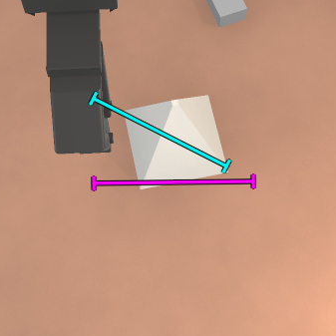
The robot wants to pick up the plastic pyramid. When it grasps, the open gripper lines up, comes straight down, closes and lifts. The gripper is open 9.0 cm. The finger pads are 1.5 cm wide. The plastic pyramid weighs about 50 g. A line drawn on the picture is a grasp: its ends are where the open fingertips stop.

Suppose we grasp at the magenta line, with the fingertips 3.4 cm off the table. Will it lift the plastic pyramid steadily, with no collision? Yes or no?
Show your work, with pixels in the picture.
Open fingertips: [93, 183] and [253, 181]
Way in: clear.
Between the pads: nothing. They close 2.3 cm to the side of it.
Answer: No
